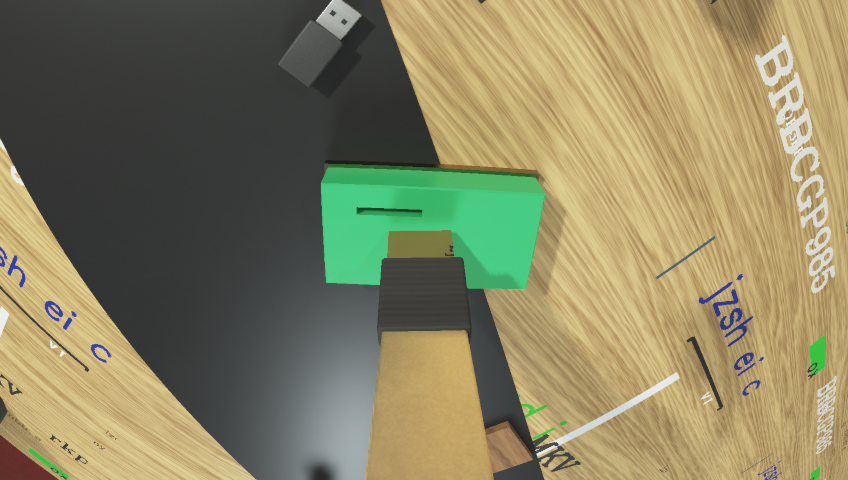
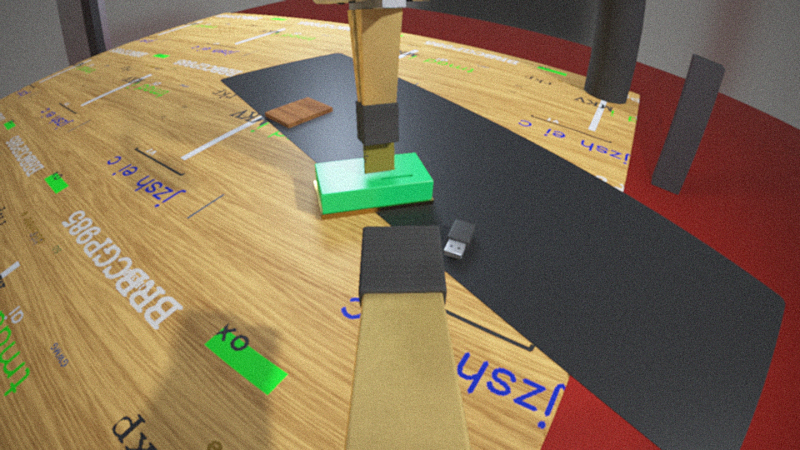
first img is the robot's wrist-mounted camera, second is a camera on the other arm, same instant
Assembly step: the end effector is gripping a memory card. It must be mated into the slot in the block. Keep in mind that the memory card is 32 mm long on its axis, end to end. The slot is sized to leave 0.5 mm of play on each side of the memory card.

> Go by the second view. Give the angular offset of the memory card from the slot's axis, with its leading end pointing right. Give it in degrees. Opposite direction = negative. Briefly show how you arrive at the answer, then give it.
Leading end at x=379, y=171
20 mm back along its center line: x=378, y=146
If it were straight, that would be at x=380, y=148
The difference has a component of 1.5 px left
At about 1.34 px/mm, that's 1.5 / 1.34 = 1.1 mm
Its back end leans asin(1.1 / 20) = 3° that way, so its leading end points right
So: 3

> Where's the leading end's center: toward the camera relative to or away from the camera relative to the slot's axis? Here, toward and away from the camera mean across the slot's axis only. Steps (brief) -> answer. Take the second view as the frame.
The second view: leading end at x=379, y=171, slot at x=396, y=177
The first view: leading end at x=420, y=232, slot at x=389, y=212
Let g be the gap along the axis, d the offset away from the second view's camera, and s the offset to the right in the second view
s ≈ -13.4 mm
In the second view it looks 3.6 mm out along the axis: 0.85 g + 0.53 d + 0.01 s = 3.6
In the first view it looks 6.5 mm out along the axis: 0.45 g + 0.87 d - 0.19 s = 6.5
Solving: g = 2.3 mm, d = 3.4 mm
So: Away

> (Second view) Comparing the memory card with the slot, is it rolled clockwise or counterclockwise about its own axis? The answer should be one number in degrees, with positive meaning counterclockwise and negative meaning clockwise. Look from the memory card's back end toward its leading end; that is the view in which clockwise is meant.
4

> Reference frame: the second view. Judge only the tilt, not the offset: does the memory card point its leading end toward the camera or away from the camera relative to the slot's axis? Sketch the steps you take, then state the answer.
If it were straight, the memory card would be seen about 58° from end-on
It's seen about 68° from end-on
Its back end leans 68 - 58 = 10° away from the camera, so its leading end points toward the camera
So: Toward

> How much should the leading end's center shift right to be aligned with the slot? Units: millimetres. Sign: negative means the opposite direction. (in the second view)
13.4

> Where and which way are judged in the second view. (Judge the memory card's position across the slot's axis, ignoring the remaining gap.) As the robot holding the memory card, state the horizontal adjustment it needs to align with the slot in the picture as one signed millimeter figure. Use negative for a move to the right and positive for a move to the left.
-13.4 mm
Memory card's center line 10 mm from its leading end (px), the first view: x=420, y=249
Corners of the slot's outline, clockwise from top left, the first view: x=356, y=207, x=422, y=209, x=422, y=217, x=356, y=214
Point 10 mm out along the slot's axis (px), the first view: x=388, y=224
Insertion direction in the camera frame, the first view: [-0.02, -0.50, 0.87]
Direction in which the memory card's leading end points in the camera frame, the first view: [-0.02, -0.65, 0.76]
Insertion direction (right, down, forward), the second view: [-0.05, 0.79, 0.62]
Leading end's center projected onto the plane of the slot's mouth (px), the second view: x=379, y=174
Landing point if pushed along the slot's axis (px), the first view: x=420, y=229

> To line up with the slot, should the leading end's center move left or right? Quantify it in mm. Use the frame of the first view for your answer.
Left, 11.9 mm

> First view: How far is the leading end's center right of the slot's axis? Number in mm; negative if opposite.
11.9
